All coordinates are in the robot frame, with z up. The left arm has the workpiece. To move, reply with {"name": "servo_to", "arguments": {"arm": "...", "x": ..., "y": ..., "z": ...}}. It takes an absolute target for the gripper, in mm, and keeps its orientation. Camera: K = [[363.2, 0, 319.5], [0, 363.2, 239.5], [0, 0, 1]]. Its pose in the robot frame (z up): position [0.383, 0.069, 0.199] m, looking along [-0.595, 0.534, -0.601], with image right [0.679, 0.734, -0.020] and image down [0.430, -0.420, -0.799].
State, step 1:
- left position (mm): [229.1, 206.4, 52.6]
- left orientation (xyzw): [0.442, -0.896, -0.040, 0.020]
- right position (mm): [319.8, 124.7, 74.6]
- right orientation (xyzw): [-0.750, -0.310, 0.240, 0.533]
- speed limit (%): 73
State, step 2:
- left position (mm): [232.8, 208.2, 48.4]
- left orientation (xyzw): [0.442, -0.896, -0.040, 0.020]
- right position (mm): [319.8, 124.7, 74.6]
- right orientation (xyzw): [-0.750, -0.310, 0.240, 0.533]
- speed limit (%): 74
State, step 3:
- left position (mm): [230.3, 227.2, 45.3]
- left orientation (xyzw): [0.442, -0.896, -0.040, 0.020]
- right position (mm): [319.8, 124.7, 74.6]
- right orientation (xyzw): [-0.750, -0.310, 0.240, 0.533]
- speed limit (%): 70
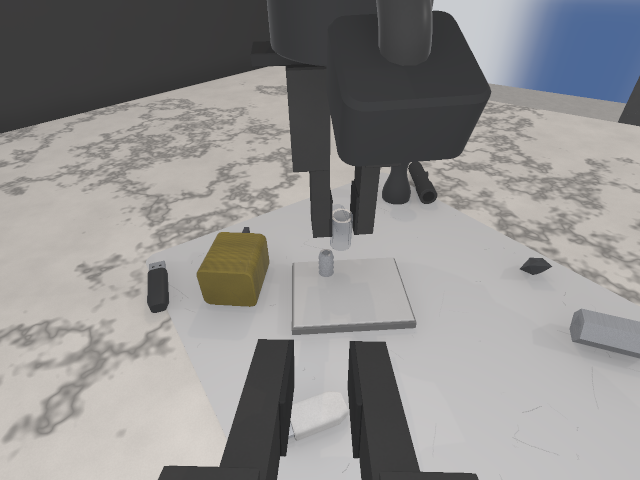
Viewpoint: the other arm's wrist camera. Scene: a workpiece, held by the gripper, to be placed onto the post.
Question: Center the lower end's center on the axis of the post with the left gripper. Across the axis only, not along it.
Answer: {"name": "servo_to", "arguments": {"arm": "left", "x": 229.2, "y": 212.9, "z": 45.3}}
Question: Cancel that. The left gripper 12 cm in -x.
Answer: {"name": "servo_to", "arguments": {"arm": "left", "x": 110.3, "y": 227.2, "z": 45.3}}
